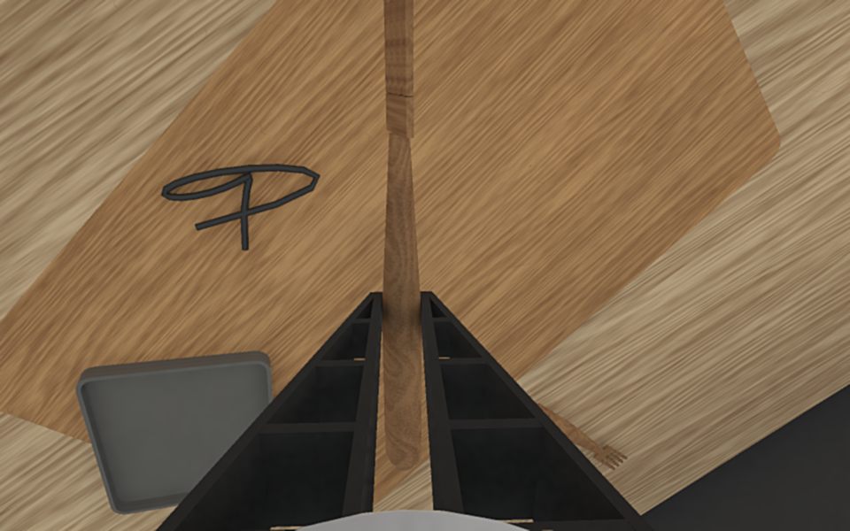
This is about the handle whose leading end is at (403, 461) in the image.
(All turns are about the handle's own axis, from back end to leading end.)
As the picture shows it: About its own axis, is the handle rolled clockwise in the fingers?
no
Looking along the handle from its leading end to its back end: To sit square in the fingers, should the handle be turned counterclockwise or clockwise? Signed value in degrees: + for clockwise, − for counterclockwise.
-17
